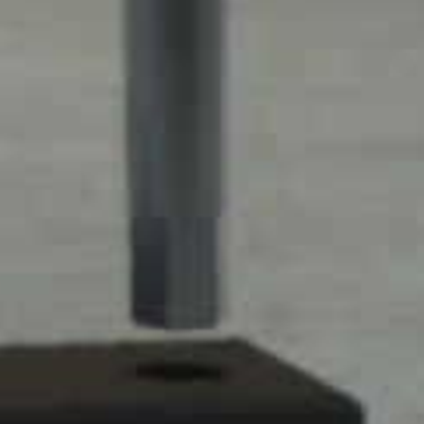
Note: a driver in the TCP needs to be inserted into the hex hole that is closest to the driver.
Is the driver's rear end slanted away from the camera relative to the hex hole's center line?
no
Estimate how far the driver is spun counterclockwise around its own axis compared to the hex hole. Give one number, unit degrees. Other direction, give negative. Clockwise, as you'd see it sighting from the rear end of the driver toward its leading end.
0.0
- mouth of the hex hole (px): x=179, y=371
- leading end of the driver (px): x=179, y=322
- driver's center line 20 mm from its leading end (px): x=176, y=92
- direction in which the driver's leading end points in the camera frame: [0.01, 0.98, 0.21]
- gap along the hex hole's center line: 0.0043 m
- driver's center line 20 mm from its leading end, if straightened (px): x=185, y=90
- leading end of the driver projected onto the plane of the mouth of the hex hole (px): x=178, y=371
